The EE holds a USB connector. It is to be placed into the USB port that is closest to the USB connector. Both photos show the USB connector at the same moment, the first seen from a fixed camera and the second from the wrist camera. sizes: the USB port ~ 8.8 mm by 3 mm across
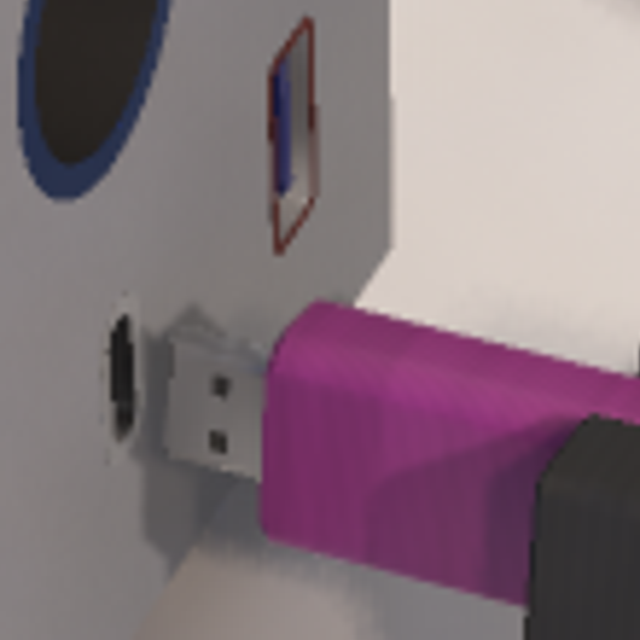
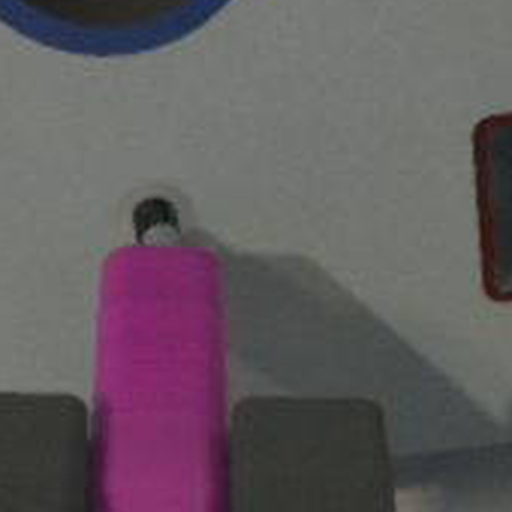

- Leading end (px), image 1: [174, 390]
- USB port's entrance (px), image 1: [121, 379]
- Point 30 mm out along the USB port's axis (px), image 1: [612, 503]
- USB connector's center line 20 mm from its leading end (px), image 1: [500, 473]
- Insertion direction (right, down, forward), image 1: [-0.93, -0.27, 0.27]
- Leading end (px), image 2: [161, 277]
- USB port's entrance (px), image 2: [161, 253]
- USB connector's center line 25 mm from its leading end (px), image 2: [158, 497]
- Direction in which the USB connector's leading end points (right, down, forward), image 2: [0.00, -0.62, 0.79]
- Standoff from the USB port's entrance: 3 mm
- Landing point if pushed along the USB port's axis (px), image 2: [162, 252]
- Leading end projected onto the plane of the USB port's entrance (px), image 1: [122, 377]

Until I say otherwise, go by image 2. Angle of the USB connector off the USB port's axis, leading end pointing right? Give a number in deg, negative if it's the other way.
0.0

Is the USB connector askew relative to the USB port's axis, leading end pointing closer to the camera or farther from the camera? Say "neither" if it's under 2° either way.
neither

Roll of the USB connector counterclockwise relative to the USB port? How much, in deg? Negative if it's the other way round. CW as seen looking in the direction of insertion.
-9.3

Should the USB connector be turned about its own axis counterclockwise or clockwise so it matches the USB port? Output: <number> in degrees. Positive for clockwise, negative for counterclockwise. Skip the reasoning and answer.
-9.3
